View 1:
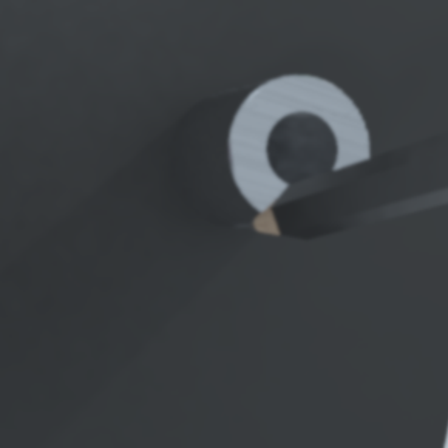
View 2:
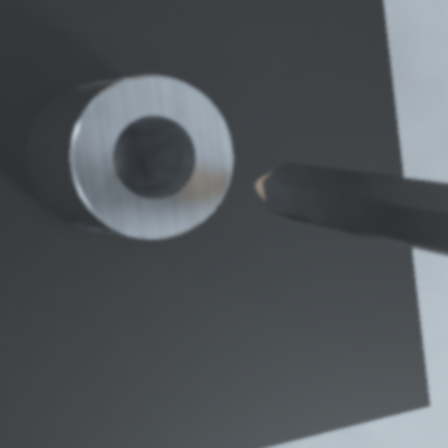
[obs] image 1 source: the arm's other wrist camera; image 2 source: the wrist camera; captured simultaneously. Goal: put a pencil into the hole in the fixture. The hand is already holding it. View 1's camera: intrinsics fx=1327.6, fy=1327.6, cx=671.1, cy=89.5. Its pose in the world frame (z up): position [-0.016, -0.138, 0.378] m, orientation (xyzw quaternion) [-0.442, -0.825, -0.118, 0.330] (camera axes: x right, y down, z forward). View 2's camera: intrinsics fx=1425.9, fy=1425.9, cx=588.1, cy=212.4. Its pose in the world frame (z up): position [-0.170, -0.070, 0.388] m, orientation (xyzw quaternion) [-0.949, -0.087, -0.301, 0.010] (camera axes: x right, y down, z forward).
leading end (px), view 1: [251, 226]
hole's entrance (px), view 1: [302, 149]
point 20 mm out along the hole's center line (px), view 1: [351, 142]
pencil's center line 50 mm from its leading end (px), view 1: [384, 186]
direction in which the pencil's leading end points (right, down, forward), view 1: [-0.65, 0.20, 0.74]
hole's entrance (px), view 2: [155, 157]
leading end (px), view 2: [256, 184]
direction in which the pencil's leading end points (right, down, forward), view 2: [-0.49, -0.07, 0.87]
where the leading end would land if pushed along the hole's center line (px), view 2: [251, 184]
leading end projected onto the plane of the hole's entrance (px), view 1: [245, 227]
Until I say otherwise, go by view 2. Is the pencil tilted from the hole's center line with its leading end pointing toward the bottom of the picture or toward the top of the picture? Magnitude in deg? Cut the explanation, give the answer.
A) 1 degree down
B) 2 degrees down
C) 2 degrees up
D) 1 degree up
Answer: C
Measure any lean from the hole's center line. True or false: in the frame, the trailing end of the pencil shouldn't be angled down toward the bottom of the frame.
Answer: True
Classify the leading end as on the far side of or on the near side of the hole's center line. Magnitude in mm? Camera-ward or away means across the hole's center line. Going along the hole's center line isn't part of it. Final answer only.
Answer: far side, 17.7 mm
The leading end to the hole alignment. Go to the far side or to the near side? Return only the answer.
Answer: near side
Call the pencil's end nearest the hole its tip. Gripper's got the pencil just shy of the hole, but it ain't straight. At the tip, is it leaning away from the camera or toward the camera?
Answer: Away
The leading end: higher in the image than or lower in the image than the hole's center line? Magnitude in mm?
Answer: lower, 4.4 mm
